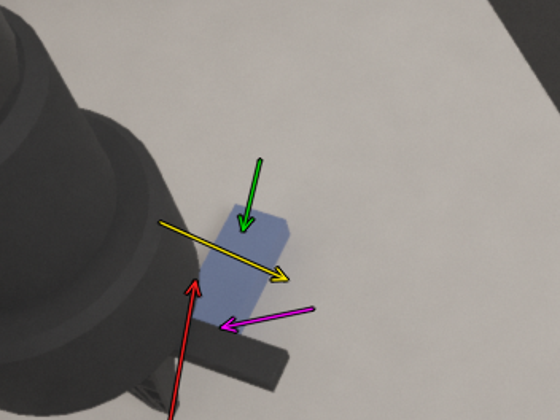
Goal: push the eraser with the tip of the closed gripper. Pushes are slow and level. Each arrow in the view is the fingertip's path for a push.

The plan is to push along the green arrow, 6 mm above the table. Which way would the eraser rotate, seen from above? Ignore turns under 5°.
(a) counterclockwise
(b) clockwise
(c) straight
c
